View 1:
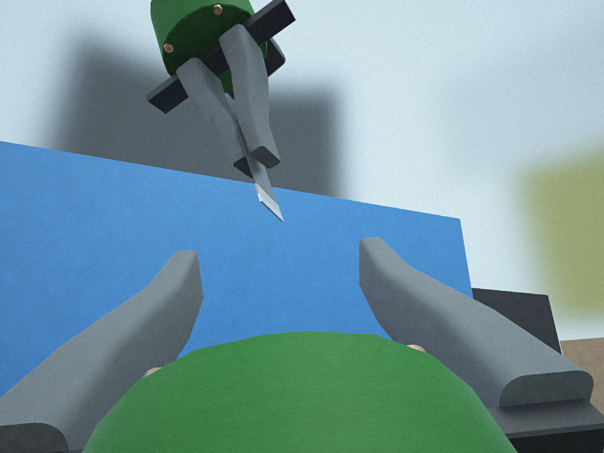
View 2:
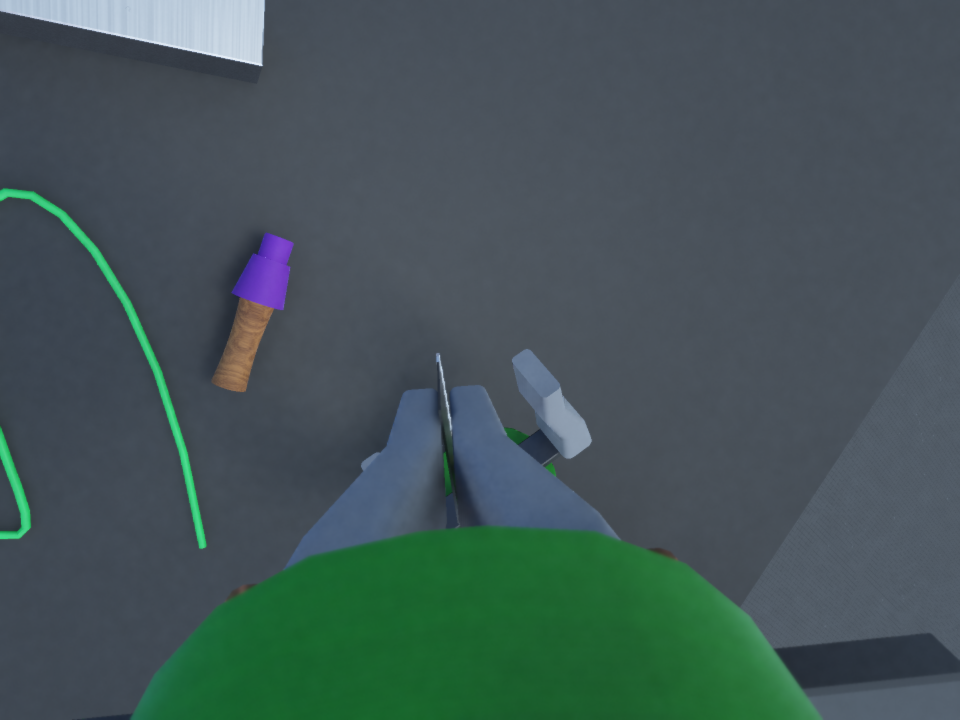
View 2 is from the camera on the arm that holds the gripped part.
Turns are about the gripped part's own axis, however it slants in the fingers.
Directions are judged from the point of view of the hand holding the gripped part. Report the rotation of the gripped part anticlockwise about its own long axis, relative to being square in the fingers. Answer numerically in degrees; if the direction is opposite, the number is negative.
5
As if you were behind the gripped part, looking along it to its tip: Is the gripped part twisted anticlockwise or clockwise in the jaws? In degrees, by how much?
5 degrees anticlockwise
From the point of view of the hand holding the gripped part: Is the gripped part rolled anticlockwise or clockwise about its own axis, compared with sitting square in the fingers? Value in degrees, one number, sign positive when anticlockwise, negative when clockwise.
5
